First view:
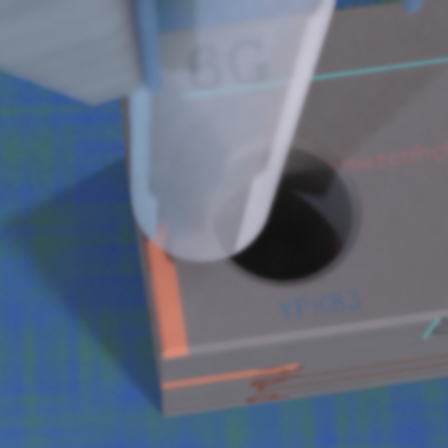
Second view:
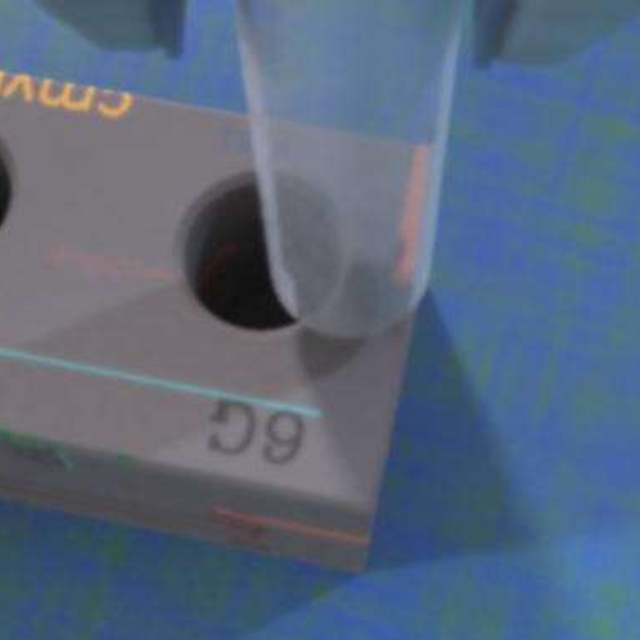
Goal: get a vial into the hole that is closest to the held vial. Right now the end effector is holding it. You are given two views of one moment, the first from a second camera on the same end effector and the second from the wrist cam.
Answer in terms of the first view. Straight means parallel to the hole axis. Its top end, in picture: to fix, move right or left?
left
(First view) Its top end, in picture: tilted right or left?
right
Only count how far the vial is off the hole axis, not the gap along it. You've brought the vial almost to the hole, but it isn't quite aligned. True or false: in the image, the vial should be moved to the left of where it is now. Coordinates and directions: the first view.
False
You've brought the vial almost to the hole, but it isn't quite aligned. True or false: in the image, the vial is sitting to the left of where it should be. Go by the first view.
True
